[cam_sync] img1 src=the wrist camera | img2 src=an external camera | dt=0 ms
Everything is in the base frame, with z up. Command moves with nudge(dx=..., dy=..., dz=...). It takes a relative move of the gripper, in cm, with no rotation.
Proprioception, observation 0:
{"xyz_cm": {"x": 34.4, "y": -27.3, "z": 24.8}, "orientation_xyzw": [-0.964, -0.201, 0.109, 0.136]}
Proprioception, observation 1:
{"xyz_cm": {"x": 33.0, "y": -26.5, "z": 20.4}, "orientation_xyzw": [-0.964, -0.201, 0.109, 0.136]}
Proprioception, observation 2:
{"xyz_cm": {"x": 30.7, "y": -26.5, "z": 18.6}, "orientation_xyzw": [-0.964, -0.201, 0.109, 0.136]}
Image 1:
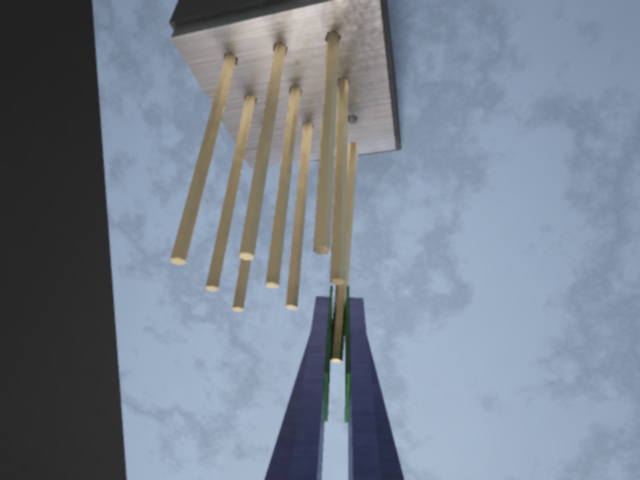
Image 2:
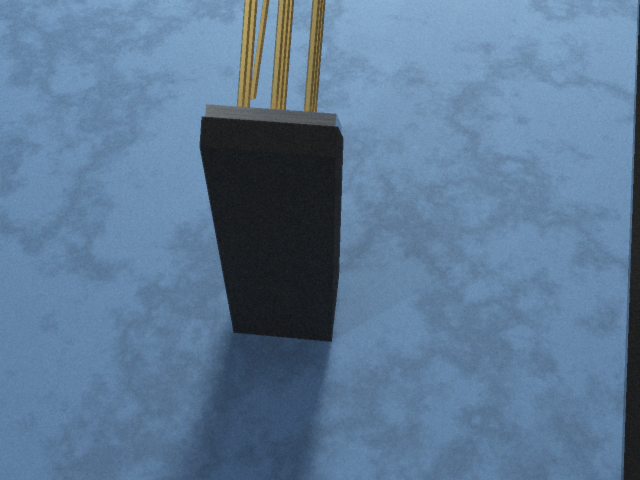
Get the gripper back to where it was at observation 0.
nudge(dx=3.7, dy=-0.8, dz=6.2)
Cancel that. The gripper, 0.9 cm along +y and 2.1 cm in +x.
nudge(dx=2.1, dy=0.9, dz=0.0)
